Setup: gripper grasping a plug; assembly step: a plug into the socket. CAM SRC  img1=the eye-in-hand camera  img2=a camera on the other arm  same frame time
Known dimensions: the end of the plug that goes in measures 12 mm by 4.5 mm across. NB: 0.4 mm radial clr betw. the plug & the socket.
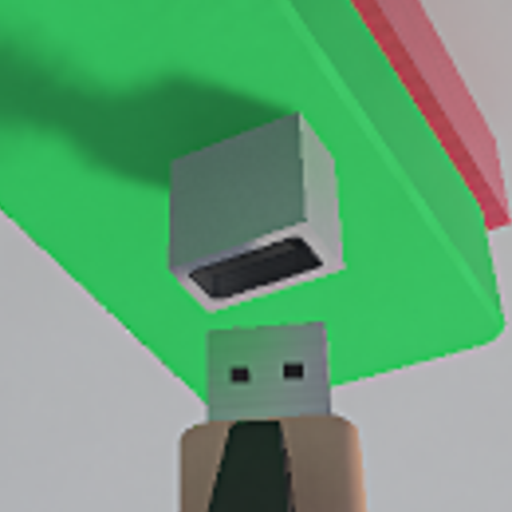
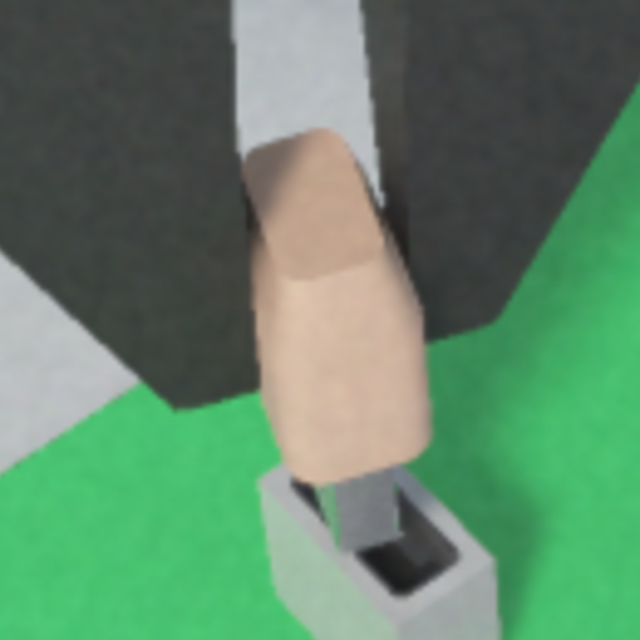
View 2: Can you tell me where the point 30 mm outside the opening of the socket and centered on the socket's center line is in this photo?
(346, 264)

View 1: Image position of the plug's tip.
(267, 336)

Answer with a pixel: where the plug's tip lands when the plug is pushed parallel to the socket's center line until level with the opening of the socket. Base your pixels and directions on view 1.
(265, 279)

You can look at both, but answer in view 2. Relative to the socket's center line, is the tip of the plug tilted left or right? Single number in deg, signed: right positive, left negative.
0

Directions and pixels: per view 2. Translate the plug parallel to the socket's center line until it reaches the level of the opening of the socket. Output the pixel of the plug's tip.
(352, 536)

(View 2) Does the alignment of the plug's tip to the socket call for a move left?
No

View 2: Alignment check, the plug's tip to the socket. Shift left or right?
Right

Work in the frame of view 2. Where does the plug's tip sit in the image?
(345, 480)

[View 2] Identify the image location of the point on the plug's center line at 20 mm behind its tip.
(324, 308)

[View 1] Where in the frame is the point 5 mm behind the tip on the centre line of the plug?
(269, 379)

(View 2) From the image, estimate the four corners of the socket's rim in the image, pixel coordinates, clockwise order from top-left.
(292, 482), (350, 444), (458, 557), (400, 597)

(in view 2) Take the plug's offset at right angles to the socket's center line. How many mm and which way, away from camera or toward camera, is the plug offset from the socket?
1.2 mm toward the camera.

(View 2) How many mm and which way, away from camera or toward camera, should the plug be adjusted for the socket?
1.2 mm away from the camera.

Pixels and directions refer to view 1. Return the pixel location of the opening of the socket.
(255, 269)

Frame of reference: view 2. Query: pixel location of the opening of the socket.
(374, 519)

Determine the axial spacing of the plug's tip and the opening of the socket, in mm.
7.2

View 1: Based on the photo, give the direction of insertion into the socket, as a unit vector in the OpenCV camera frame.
[0.05, -0.72, 0.70]

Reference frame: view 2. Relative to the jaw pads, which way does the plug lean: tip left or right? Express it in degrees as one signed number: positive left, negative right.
-1

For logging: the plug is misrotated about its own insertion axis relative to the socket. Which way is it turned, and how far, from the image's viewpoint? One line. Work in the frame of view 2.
clockwise 20 degrees

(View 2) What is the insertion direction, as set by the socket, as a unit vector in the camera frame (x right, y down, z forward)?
[0.14, 0.50, 0.86]

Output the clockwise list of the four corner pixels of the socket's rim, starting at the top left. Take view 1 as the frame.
(190, 273), (298, 237), (320, 264), (215, 299)
